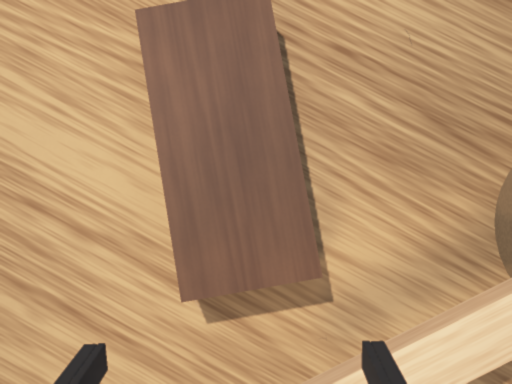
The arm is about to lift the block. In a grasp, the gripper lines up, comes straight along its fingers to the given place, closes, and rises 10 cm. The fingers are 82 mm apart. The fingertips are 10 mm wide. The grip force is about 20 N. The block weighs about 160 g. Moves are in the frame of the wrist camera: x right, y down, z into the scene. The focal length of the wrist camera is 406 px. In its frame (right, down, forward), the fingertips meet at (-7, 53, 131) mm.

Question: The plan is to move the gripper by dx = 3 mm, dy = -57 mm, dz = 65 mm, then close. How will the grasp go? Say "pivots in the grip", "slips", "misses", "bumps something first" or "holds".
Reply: holds

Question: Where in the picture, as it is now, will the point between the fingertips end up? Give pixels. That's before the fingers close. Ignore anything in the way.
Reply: (246, 182)

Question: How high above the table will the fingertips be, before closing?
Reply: 18 mm
